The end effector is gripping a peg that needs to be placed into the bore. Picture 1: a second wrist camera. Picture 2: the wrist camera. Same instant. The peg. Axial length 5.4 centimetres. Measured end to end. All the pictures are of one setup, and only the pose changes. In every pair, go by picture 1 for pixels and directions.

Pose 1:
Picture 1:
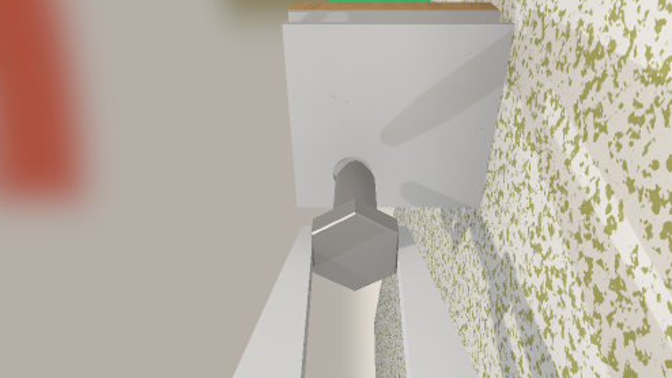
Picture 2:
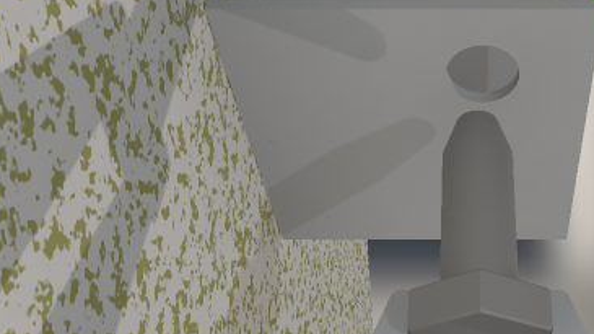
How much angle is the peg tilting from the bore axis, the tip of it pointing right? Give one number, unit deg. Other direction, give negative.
0.4

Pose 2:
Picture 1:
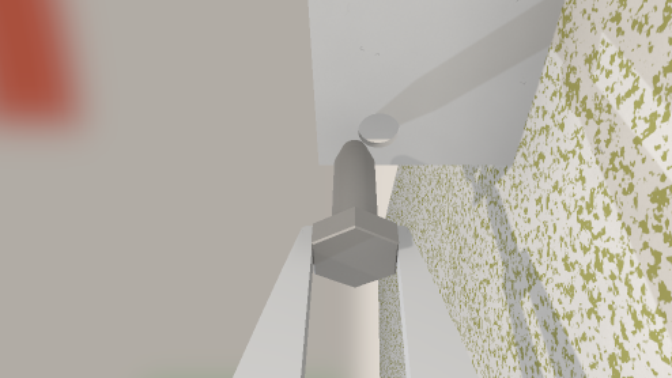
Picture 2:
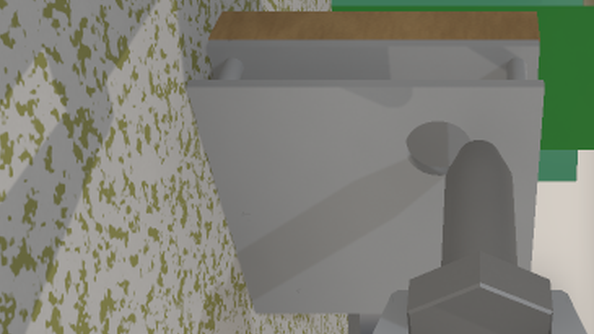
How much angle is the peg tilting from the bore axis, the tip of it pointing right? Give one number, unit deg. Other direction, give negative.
0.0

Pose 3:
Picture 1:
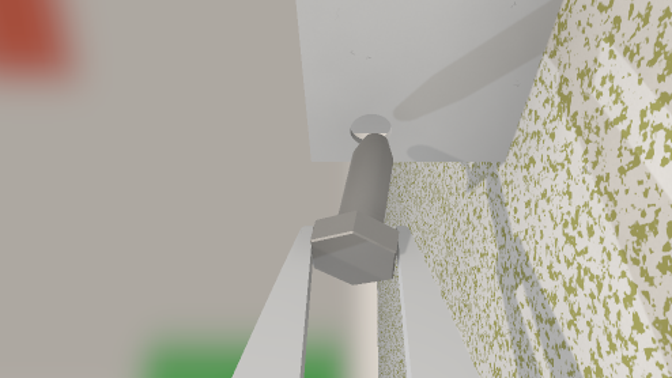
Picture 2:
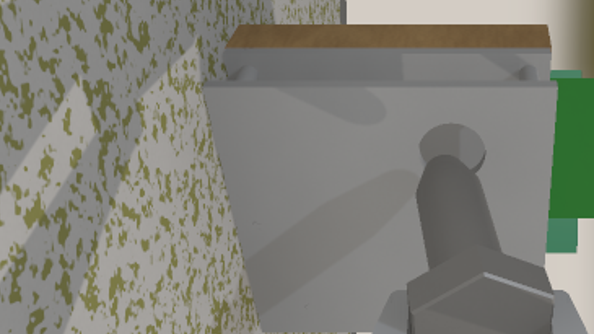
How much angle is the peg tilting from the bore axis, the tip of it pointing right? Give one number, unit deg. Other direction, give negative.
9.4

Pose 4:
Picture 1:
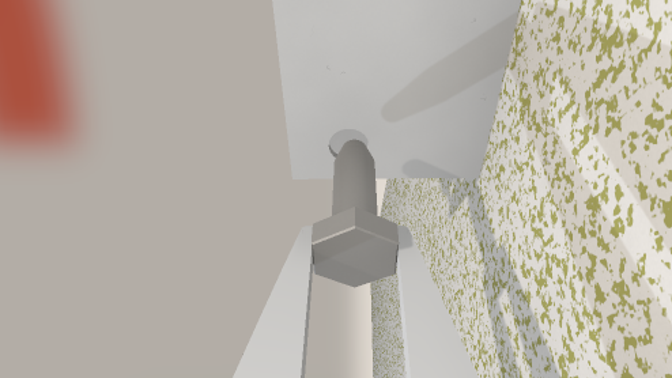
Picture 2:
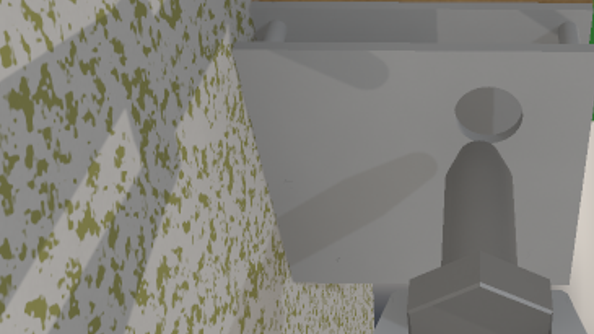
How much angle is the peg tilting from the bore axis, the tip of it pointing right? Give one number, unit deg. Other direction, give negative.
0.7

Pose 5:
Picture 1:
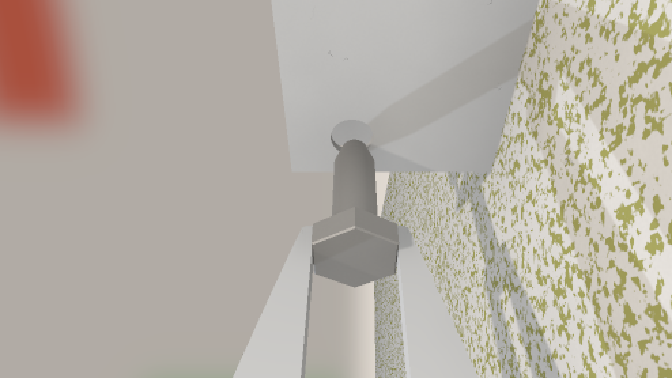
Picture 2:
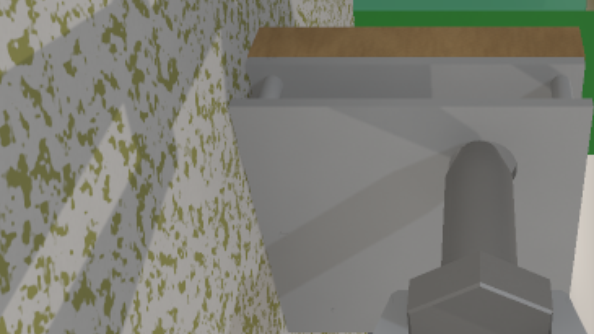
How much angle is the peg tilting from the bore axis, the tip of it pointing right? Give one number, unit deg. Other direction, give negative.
0.0

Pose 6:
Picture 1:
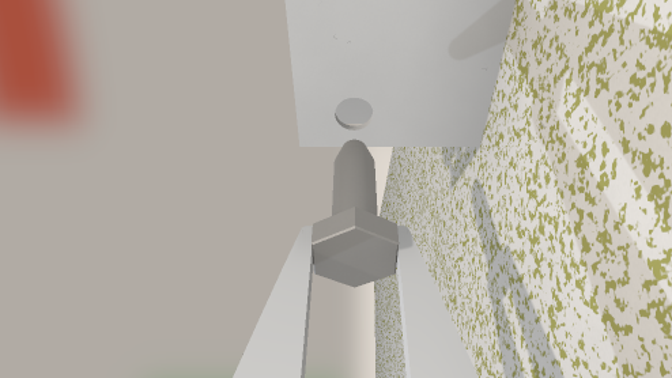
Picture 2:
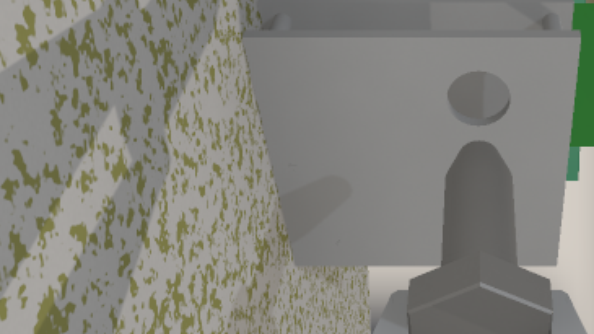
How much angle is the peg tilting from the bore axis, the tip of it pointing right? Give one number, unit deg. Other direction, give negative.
0.0
